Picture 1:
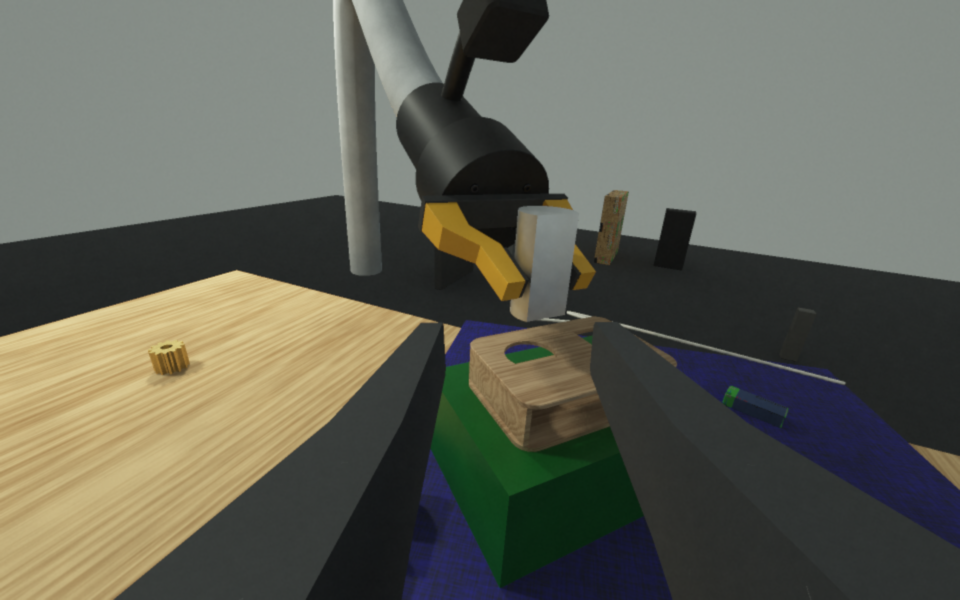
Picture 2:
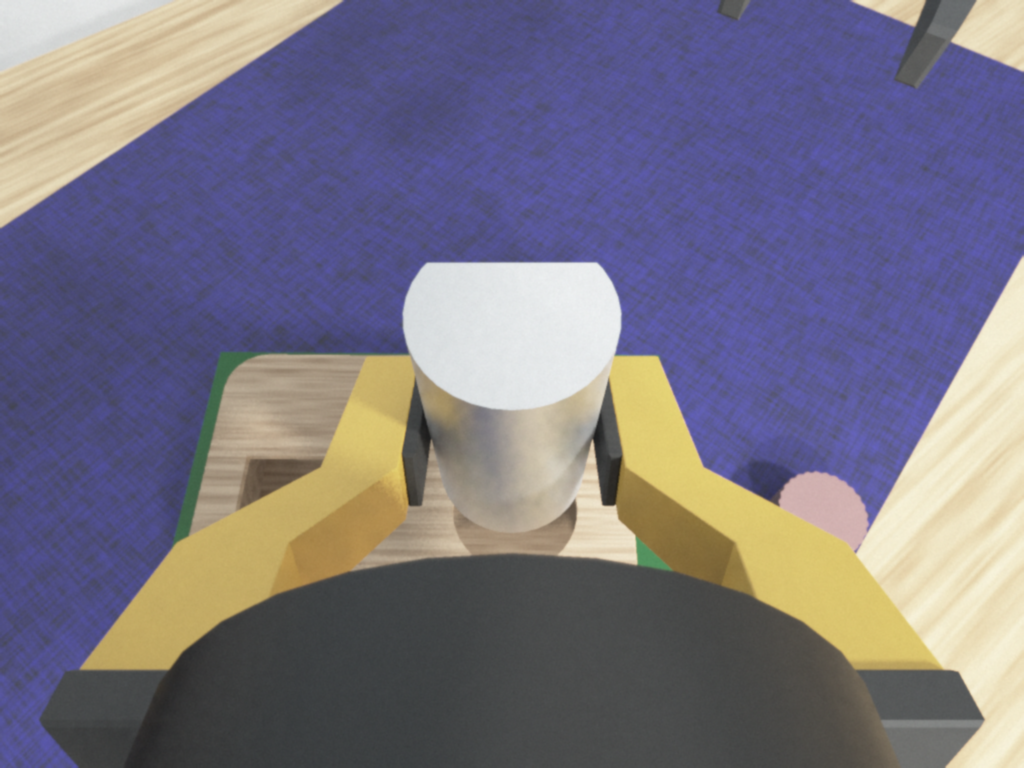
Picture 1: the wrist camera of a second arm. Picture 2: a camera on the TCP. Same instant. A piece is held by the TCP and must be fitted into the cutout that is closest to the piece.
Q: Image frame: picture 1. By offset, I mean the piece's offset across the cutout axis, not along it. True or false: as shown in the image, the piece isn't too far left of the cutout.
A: True
